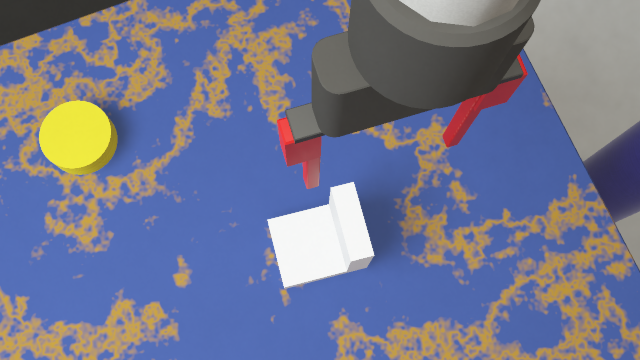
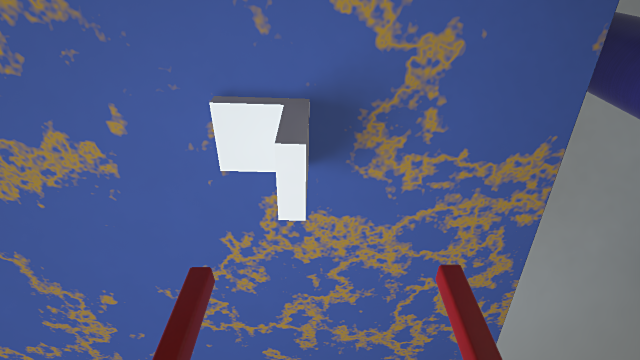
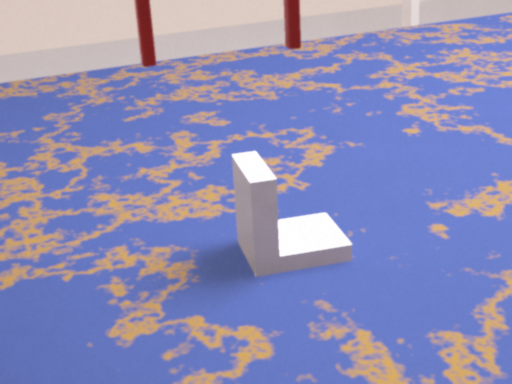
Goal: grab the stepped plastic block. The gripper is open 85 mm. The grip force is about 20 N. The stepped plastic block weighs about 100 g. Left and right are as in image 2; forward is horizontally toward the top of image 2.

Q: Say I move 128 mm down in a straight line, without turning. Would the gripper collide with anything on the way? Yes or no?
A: No
